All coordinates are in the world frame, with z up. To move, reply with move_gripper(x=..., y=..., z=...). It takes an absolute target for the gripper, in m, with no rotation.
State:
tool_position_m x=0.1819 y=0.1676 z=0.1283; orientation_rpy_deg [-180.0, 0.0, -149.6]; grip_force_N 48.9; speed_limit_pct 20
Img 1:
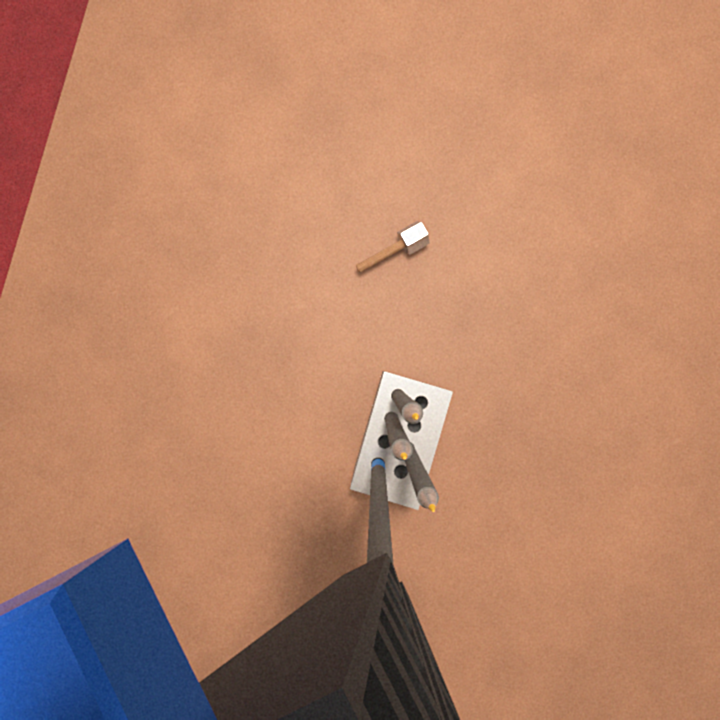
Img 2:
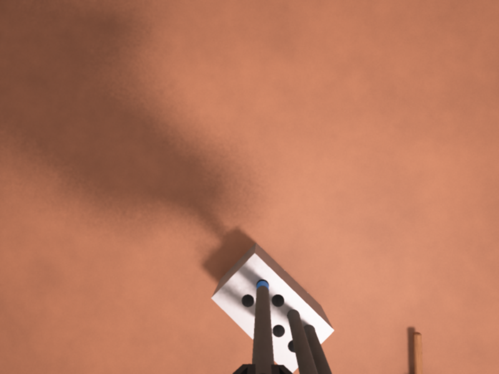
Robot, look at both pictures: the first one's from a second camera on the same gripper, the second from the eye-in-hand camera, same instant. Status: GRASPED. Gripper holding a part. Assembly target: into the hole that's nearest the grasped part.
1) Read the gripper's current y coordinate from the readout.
0.1676
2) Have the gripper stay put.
move_gripper(x=0.1819, y=0.1676, z=0.1283)
